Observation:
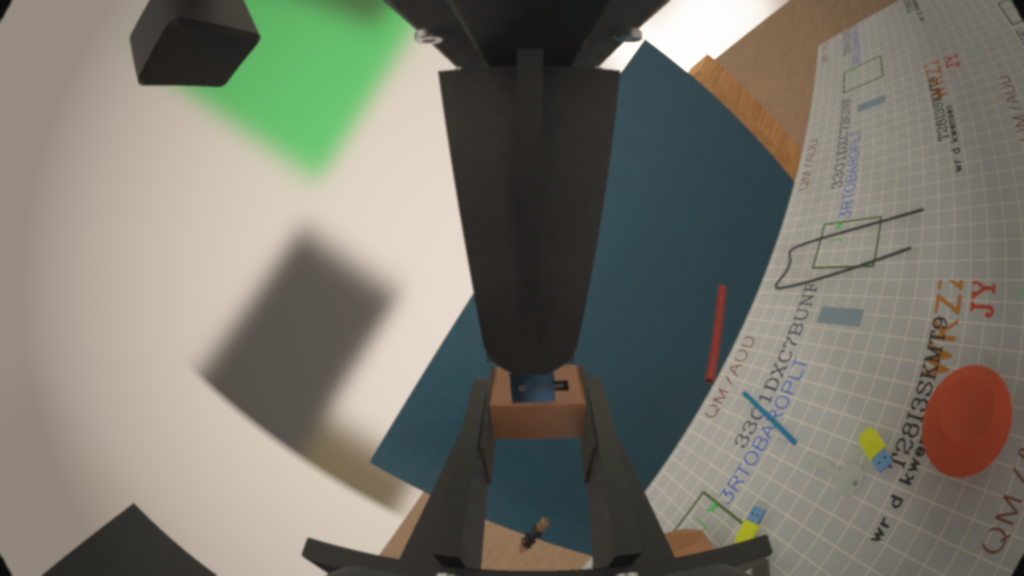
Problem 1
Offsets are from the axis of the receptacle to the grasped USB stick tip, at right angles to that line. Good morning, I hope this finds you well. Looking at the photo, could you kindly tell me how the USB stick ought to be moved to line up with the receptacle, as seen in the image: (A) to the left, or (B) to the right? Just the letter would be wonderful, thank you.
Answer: B

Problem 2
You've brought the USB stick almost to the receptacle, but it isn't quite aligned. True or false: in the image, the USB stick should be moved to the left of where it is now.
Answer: False

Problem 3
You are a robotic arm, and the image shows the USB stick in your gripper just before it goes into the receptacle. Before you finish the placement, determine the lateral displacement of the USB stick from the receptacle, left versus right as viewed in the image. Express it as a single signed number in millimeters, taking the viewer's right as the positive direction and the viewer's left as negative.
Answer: -4.3 mm

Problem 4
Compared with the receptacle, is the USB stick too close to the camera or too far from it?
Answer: Too close

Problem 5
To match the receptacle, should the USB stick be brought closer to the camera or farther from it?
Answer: Farther
